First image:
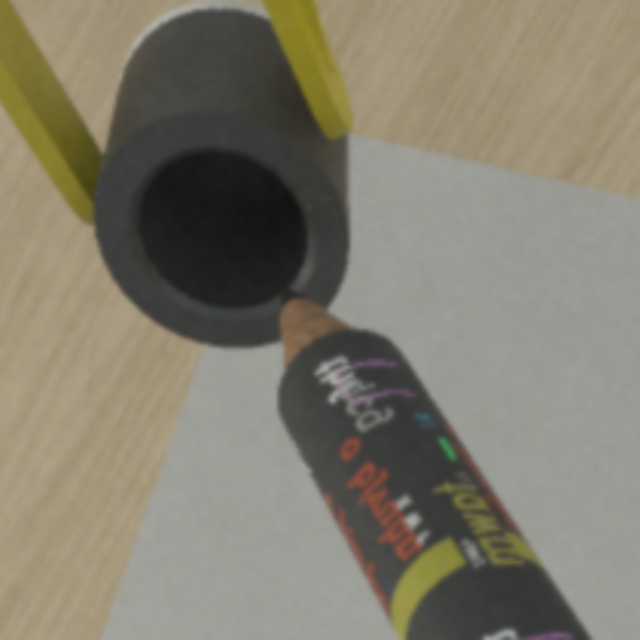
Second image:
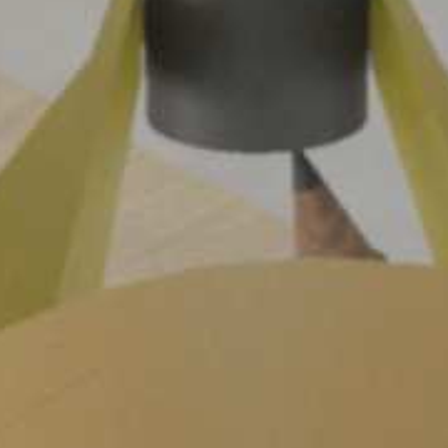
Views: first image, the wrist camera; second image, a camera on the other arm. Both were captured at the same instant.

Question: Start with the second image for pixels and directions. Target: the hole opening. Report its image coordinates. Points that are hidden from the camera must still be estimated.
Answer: [256, 113]
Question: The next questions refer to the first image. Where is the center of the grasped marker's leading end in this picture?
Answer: [285, 293]
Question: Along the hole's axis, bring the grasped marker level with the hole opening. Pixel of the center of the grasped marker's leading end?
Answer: [287, 260]
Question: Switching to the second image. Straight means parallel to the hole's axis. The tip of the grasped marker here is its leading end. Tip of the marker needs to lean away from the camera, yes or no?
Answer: Yes
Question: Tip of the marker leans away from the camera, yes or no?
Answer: No
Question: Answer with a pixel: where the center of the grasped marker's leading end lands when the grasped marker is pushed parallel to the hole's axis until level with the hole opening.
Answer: [296, 100]
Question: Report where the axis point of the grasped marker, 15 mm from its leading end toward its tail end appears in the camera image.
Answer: [322, 227]
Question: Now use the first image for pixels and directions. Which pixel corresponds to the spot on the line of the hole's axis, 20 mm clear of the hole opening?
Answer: [216, 317]
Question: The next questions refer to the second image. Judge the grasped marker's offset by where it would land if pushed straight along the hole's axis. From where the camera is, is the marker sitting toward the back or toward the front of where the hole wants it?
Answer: back
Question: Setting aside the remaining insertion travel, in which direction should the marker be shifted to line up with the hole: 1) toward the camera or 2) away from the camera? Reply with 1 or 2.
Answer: 1
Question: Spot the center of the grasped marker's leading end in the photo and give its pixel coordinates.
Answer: [296, 150]
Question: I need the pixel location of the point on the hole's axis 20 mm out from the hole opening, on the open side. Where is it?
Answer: [257, 232]
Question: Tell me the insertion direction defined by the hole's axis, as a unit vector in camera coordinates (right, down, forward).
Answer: [-0.01, -0.97, -0.23]
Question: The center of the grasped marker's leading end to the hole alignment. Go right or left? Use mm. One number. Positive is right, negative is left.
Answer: -6
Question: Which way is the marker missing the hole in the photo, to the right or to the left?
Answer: It's missing it to the right.
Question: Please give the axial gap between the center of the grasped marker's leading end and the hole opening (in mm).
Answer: 9 mm
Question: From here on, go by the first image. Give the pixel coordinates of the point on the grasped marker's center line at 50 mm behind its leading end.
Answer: [414, 507]
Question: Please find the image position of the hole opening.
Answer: [223, 237]
